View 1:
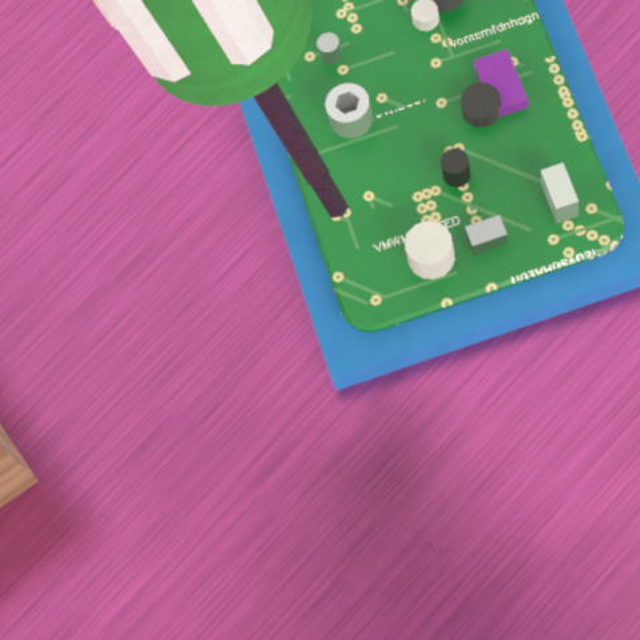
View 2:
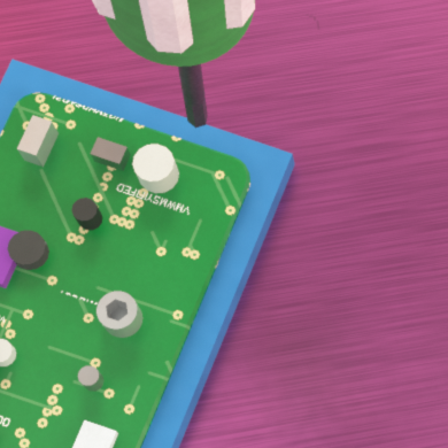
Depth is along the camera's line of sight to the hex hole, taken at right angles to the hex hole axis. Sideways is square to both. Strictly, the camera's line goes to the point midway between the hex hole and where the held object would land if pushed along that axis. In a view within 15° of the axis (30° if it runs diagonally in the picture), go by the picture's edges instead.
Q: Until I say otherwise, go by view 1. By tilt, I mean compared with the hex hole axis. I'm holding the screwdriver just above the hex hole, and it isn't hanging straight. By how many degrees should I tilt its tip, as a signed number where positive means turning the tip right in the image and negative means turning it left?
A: -7°

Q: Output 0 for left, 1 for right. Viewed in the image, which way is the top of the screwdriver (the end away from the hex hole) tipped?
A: 0

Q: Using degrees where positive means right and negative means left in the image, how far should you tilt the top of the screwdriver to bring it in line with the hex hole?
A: 7°

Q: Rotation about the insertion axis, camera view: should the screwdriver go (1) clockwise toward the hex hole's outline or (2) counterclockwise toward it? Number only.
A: 2

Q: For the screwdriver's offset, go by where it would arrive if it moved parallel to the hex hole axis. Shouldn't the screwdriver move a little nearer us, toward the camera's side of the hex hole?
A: No

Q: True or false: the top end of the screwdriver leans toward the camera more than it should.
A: False

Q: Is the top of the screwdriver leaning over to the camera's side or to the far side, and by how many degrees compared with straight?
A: To the far side, 2 degrees.
